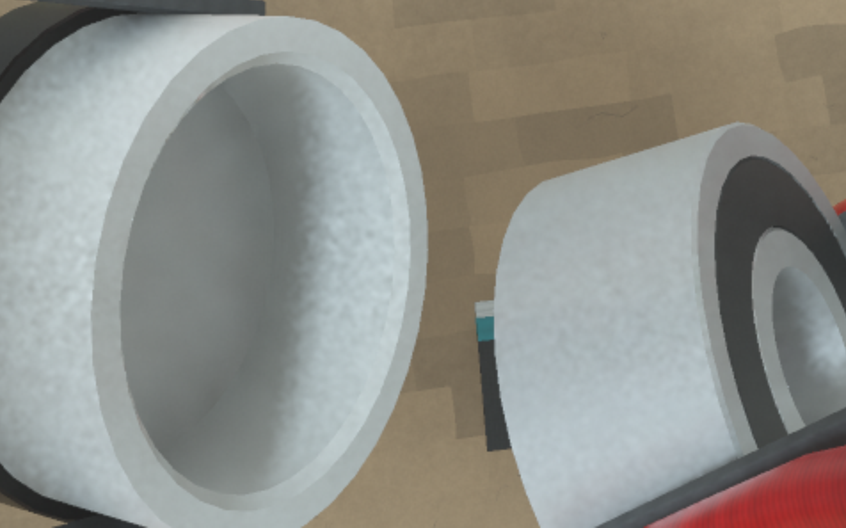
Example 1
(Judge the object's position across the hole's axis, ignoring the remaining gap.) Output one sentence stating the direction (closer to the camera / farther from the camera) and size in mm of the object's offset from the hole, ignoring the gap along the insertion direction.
The object is 8.4 mm farther from the camera.

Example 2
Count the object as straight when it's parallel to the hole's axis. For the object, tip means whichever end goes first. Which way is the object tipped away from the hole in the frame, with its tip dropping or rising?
dropping

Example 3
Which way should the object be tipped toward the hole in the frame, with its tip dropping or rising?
rising

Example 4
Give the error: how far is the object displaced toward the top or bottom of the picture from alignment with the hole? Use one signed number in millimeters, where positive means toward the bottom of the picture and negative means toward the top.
+5.0 mm

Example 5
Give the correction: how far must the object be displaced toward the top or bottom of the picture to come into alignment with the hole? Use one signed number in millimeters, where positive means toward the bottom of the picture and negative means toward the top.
-5.0 mm
